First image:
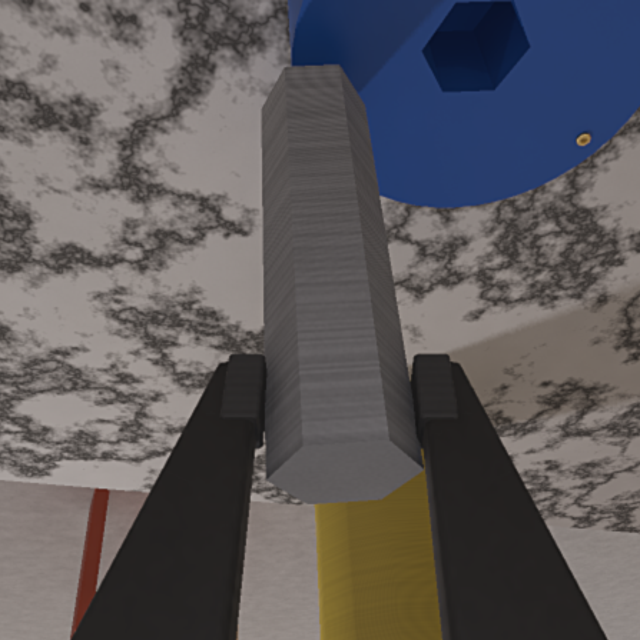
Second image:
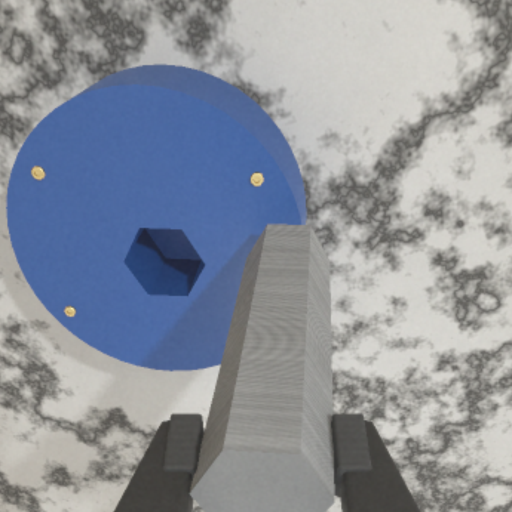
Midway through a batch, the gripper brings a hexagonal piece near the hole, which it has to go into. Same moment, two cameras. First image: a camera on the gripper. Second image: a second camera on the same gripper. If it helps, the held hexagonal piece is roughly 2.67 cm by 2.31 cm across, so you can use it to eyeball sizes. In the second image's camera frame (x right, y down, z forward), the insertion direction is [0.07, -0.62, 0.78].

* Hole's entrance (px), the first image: [476, 48]
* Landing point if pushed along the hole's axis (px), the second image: [289, 245]
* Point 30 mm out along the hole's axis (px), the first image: [500, 120]

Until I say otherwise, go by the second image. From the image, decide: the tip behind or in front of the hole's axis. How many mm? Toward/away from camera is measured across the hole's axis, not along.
In front, 20.8 mm

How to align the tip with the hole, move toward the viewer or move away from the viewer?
Away
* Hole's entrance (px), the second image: [164, 263]
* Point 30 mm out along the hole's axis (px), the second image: [143, 305]
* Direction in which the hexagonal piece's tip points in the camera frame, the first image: [-0.08, -0.81, 0.58]
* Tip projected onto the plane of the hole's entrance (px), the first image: [311, 82]
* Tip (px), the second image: [288, 259]
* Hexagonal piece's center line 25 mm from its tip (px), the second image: [283, 297]
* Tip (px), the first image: [313, 107]
